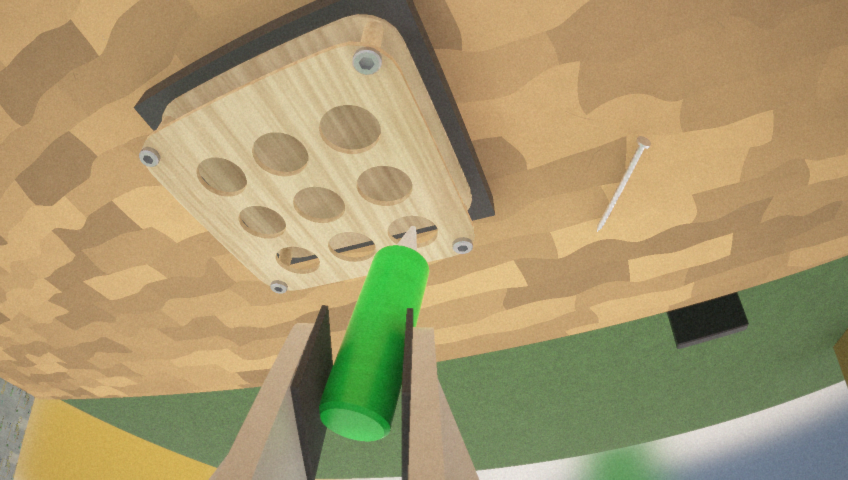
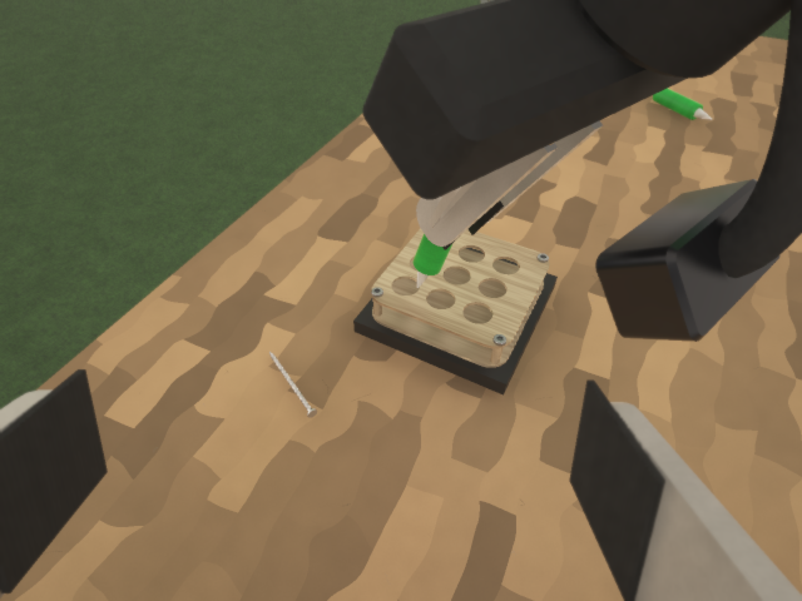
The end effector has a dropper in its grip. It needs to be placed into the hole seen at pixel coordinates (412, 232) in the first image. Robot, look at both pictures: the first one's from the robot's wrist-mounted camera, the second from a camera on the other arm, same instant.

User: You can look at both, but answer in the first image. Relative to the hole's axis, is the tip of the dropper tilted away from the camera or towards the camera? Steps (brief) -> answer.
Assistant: If it were straight, the dropper would be seen about 50° from end-on
It's seen about 40° from end-on
Its rear end leans 50 - 40 = 10° towards the camera, so its tip points away from the camera
So: Away

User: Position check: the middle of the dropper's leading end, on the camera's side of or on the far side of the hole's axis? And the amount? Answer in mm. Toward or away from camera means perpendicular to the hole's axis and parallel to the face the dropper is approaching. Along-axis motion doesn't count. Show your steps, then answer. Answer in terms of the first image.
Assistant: The first image: tip at (413, 228), hole at (412, 232)
The second image: tip at (417, 286), hole at (405, 285)
Let g be the gap along the axis, d the offset away from the first image's camera, and s the offset to the right in the first image
s ≈ 0.1 mm
In the first image it looks -1.3 mm out along the axis: 0.77 g + 0.64 d = -1.3
In the second image it looks 6.4 mm across the axis (right is positive): -0.65 d - 0.76 s = 6.4
Solving: g = 6.6 mm, d = -10.0 mm
So: 10.0 mm to the camera's side

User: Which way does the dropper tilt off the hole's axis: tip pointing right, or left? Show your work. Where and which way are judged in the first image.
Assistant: Tip at (413, 228)
50 mm back along its center line: (368, 370)
If it were straight, that would be at (409, 394)
The difference has a component of 40.1 px left
At about 4.5 px/mm, that's 40.1 / 4.5 = 8.9 mm
Its rear end leans asin(8.9 / 50) = 10° that way, so its tip points right
So: Right
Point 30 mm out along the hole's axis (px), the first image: (411, 316)
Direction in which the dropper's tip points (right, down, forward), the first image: [0.17, -0.63, 0.76]
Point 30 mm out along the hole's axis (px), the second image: (406, 243)
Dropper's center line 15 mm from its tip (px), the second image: (425, 267)
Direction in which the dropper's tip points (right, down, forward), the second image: [-0.27, 0.65, 0.71]
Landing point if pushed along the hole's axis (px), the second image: (417, 295)
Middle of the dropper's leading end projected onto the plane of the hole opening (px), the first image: (413, 211)

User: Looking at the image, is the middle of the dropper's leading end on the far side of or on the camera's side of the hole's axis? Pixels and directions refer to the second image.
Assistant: Camera's side

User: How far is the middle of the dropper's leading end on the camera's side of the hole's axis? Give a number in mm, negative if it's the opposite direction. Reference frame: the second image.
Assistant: +7.5
